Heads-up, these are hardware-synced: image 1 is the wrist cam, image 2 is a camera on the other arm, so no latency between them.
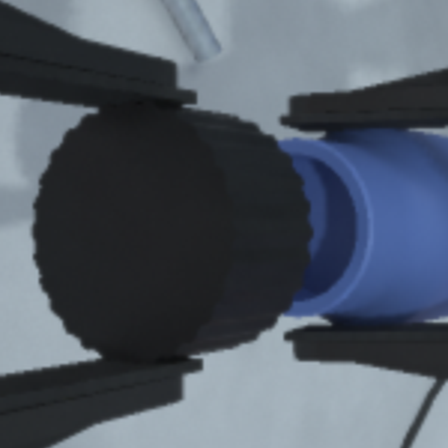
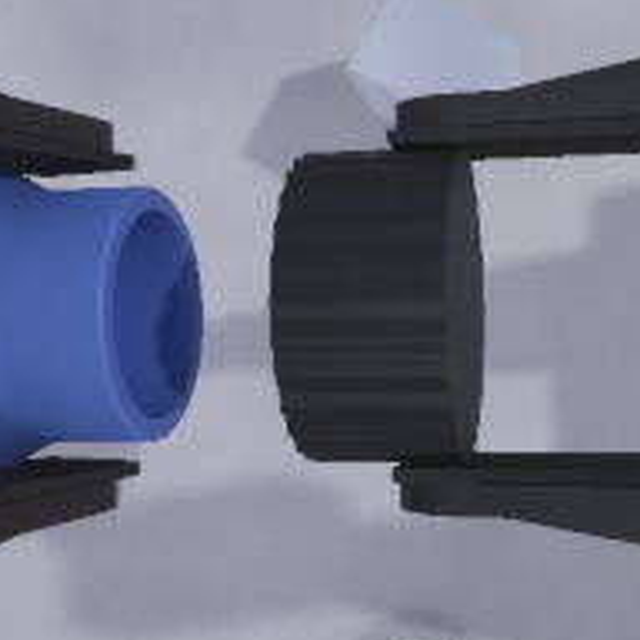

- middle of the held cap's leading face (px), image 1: [212, 231]
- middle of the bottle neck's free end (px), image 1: [293, 227]
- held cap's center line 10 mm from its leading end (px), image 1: [162, 232]
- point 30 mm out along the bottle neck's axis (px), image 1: [156, 228]
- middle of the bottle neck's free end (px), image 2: [159, 314]
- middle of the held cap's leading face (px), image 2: [314, 307]
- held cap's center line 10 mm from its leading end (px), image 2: [407, 305]
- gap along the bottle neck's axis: 17 mm
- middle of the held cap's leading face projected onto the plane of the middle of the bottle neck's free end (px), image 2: [166, 310]
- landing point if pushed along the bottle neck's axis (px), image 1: [282, 230]
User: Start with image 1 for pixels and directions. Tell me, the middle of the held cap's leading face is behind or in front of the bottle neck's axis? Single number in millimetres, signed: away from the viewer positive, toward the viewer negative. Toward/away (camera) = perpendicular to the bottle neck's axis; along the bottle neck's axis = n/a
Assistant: +2
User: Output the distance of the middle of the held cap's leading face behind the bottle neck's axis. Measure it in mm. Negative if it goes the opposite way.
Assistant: +2
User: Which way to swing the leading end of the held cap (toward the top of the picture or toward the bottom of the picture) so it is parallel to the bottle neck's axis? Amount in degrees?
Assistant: 0 degrees
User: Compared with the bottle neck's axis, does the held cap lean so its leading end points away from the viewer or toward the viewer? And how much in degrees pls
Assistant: 0 degrees
